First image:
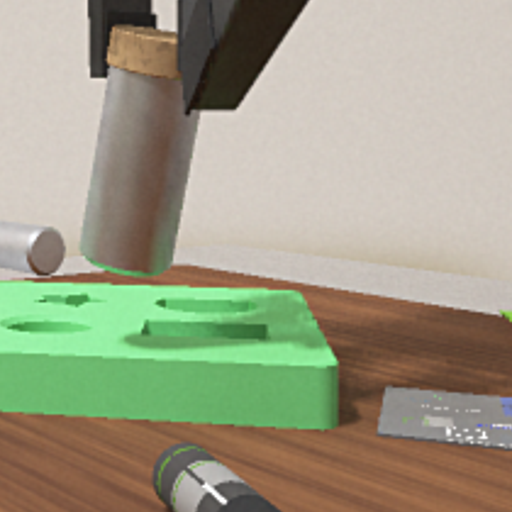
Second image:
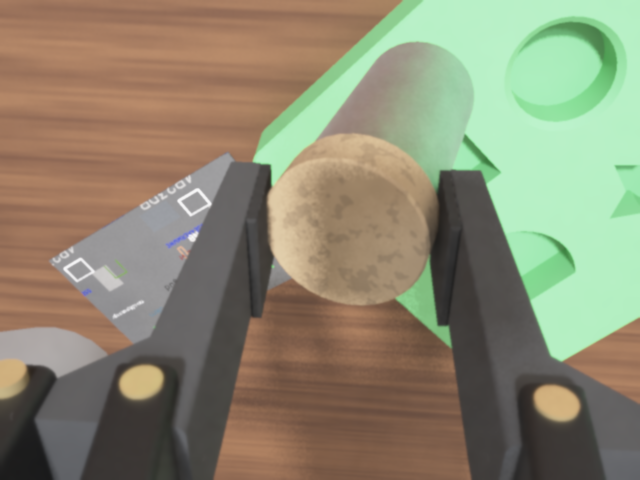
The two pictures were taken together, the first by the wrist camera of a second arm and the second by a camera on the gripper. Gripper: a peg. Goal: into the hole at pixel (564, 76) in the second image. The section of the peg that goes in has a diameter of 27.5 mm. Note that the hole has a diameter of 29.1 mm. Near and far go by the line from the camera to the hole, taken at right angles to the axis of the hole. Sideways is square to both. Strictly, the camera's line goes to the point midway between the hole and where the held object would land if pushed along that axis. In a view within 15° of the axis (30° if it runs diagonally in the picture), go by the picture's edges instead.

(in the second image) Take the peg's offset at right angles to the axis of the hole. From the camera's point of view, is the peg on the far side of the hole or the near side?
The near side

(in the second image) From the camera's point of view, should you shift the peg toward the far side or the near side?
The far side

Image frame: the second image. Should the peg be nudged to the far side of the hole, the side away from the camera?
Yes

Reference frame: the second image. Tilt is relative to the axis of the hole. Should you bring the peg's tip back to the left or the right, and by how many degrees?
The left, 13°

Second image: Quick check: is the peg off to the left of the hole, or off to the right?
It's off to the left.
